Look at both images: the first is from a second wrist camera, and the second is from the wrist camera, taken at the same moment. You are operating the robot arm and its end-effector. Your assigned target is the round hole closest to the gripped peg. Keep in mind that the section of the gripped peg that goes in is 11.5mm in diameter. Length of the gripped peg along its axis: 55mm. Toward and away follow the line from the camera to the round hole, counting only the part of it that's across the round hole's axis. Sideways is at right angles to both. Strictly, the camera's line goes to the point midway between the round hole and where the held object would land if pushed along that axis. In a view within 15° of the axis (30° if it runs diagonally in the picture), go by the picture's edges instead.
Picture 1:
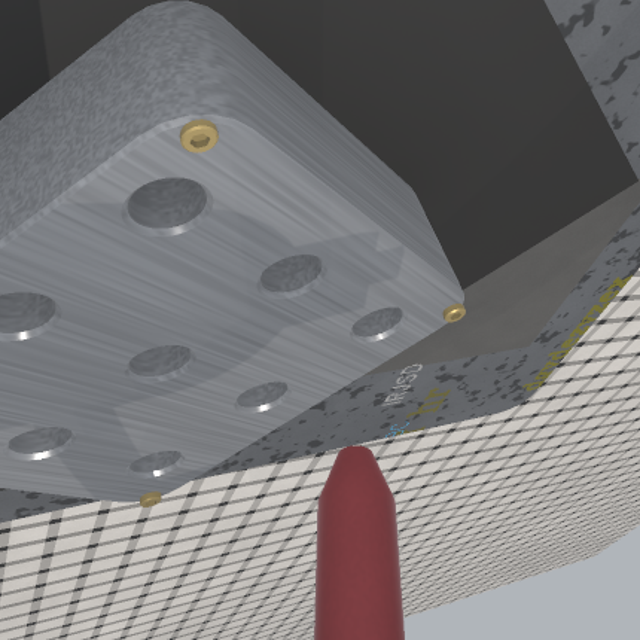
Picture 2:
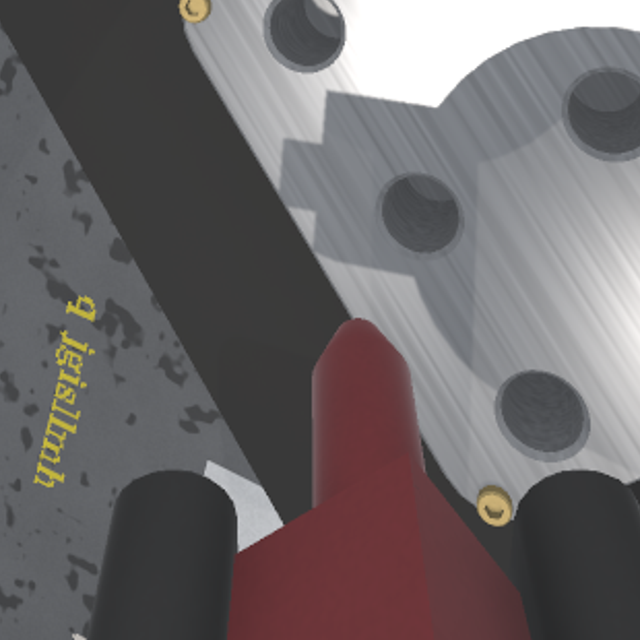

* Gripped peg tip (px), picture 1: (355, 455)
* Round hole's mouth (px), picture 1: (292, 277)
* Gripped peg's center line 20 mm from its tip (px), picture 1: (358, 615)
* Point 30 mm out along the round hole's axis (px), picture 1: (335, 436)
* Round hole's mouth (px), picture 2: (419, 216)
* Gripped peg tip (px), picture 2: (357, 338)
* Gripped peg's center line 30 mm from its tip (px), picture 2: (377, 578)
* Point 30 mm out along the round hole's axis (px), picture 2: (381, 316)
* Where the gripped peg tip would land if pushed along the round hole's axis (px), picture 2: (405, 221)
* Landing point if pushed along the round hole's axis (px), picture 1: (303, 271)
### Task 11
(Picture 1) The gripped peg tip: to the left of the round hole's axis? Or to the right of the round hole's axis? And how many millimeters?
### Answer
Right, 2.3 mm
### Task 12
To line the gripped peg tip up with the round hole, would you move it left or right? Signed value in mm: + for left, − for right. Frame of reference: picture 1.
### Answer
2.3
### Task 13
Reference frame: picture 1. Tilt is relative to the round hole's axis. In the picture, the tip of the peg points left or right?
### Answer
right
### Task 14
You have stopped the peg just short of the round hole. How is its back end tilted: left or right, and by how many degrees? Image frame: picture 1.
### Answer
Left, 15°
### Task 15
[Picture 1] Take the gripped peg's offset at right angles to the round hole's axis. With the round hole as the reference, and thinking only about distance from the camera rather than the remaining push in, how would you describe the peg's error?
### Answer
Closer to the camera than the target
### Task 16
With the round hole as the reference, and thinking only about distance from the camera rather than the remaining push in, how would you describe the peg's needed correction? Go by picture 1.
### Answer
Further from the camera
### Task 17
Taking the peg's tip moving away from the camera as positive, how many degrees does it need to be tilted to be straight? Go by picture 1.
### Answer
-11°
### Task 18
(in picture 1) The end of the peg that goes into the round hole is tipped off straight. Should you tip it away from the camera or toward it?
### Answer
toward
